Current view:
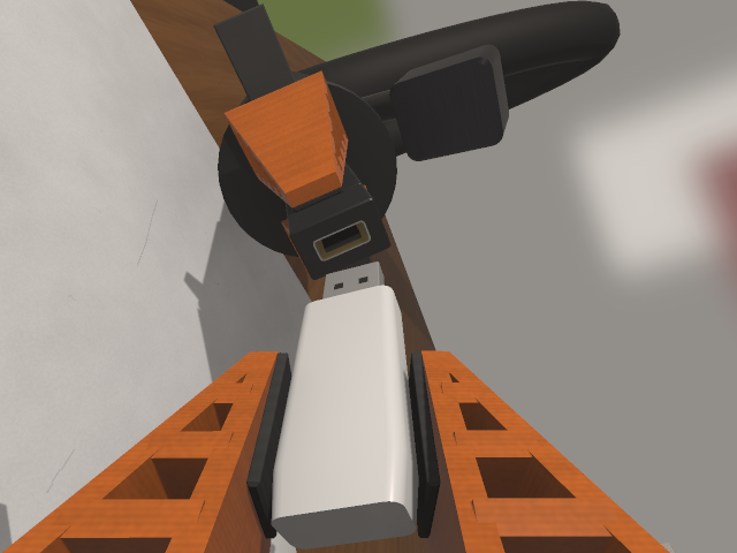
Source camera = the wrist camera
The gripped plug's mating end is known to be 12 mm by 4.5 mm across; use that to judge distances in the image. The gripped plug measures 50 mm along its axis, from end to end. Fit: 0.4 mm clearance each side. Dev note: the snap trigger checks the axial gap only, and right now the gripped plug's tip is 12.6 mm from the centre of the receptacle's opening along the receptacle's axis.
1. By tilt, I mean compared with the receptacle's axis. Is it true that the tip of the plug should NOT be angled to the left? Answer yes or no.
no
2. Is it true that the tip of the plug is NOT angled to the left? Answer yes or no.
yes
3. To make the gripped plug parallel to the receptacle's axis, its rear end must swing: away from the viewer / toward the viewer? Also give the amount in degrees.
2.8 deg toward
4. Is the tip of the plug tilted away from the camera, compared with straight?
No
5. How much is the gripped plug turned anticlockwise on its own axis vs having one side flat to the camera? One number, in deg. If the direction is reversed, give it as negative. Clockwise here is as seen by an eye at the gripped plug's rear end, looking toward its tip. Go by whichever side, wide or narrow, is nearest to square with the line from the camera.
20.0
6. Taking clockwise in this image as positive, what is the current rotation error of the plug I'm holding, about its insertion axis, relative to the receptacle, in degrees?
+2.6°
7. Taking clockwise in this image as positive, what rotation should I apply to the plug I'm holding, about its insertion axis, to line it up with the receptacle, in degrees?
-2.6°
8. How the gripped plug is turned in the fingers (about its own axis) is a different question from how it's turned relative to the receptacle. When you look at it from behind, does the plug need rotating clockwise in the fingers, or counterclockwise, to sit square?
clockwise
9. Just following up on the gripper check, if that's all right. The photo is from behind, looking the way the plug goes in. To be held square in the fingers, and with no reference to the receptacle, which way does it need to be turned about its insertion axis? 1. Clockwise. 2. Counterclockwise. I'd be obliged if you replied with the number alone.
1
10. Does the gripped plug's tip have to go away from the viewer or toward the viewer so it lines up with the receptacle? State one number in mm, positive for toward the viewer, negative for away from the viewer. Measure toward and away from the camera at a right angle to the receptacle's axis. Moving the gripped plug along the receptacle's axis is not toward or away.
2.9
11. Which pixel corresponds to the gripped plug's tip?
[354, 275]
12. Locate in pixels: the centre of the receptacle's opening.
[342, 241]
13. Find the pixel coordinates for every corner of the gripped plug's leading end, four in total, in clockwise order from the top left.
[325, 274], [378, 260], [384, 276], [332, 289]
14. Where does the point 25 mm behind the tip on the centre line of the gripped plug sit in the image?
[351, 361]
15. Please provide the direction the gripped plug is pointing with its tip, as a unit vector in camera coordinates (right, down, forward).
[0.00, -0.58, 0.81]
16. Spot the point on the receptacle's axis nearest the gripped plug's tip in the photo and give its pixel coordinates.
[351, 264]
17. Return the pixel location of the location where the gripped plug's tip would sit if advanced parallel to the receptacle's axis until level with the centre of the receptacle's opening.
[345, 251]
